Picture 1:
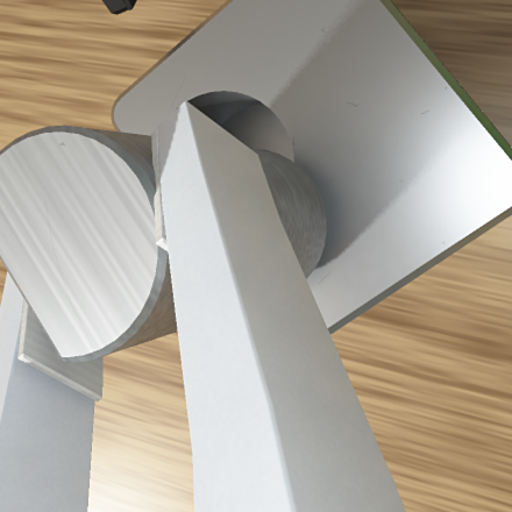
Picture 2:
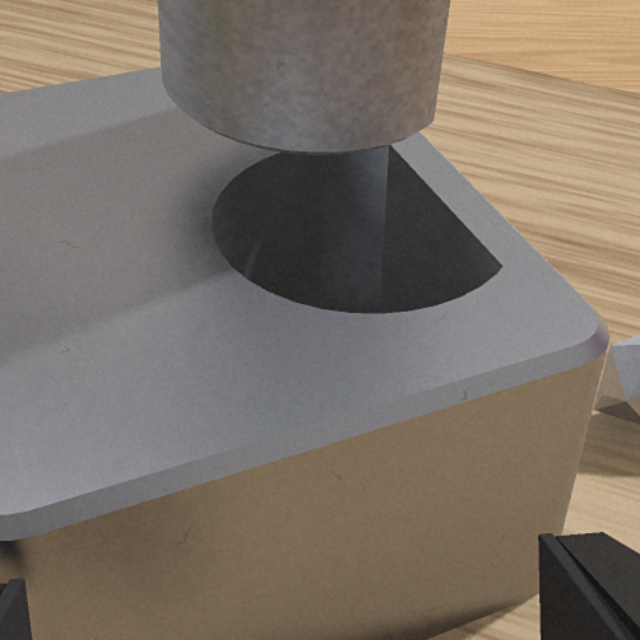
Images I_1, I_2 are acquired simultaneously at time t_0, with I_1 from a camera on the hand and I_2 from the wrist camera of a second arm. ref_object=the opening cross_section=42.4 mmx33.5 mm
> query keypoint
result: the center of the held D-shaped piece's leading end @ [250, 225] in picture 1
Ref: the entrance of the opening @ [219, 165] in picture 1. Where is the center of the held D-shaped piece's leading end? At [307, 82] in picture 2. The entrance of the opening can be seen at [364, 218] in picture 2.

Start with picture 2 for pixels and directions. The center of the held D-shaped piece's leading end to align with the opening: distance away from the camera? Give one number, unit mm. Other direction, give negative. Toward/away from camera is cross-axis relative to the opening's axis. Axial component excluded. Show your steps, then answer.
Picture 2: leading end at [307, 82], opening at [364, 218]
Picture 1: leading end at [250, 225], opening at [219, 165]
Let g be the gap along the axis, d the offset away from picture 2's camera, and s the offset to the right in picture 2
s ≈ -8.5 mm
In picture 2 it looks 19.1 mm out along the axis: 0.83 g + 0.56 d + 0.02 s = 19.1
In picture 1 it looks 15.6 mm across the axis (down is positive): 0.96 d + 0.27 s = 15.6
Solving: g = 10.6 mm, d = 18.6 mm
So: -18.6

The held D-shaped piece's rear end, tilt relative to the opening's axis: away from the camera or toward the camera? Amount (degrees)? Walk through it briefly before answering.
Leading end at [307, 82]
10 mm back along its center line: [310, 16]
If it were straight, that would be at [306, 16]
The difference has a component of 0.6 px toward the camera
At about 3.09 px/mm, that's 0.6 / 3.09 = 0.2 mm
Its rear end leans asin(0.2 / 10) = 1° that way, so its leading end points away from the camera
So: Toward, 1°

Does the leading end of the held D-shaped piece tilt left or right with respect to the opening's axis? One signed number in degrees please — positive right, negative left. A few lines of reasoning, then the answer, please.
Leading end at [307, 82]
10 mm back along its center line: [310, 16]
If it were straight, that would be at [306, 16]
The difference has a component of 3.3 px right
At about 7.23 px/mm, that's 3.3 / 7.23 = 0.5 mm
Its rear end leans asin(0.5 / 10) = 3° that way, so its leading end points left
So: -3
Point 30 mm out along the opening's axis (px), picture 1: [182, 164]
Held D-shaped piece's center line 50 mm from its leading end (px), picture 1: [174, 233]
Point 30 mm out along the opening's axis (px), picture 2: [373, 10]
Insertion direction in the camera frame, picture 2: [-0.05, 0.73, 0.68]
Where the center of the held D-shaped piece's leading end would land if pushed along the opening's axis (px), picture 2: [307, 148]
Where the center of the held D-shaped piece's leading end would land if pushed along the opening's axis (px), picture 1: [261, 224]
